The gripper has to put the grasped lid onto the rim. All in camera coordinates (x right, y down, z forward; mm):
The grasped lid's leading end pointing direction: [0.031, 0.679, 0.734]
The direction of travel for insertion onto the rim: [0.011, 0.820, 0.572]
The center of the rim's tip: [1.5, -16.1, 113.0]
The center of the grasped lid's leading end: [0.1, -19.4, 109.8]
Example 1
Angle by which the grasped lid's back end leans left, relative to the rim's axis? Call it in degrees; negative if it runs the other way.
1

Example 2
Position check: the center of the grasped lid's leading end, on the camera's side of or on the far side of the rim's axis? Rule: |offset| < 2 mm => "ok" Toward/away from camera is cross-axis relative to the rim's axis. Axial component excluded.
ok

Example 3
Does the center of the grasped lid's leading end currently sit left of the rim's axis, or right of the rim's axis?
left

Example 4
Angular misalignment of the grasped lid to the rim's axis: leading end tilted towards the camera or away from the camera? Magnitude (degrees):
12° away
